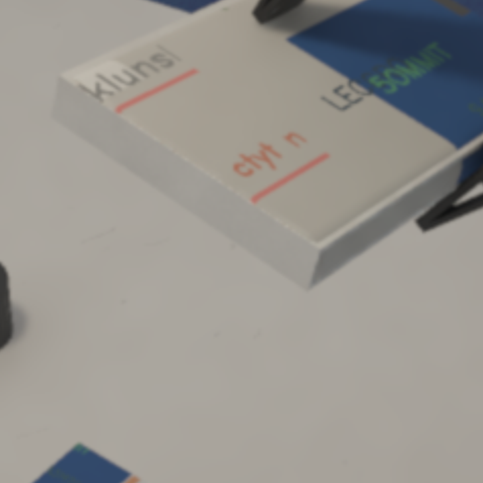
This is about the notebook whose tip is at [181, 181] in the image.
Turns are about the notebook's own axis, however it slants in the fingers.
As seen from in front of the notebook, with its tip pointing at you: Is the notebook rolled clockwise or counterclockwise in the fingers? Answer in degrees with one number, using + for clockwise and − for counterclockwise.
-25
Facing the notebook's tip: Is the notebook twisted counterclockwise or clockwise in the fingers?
counterclockwise
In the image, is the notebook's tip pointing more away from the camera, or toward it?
toward
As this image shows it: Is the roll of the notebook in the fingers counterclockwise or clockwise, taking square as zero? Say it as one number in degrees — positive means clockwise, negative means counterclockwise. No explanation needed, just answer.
-25
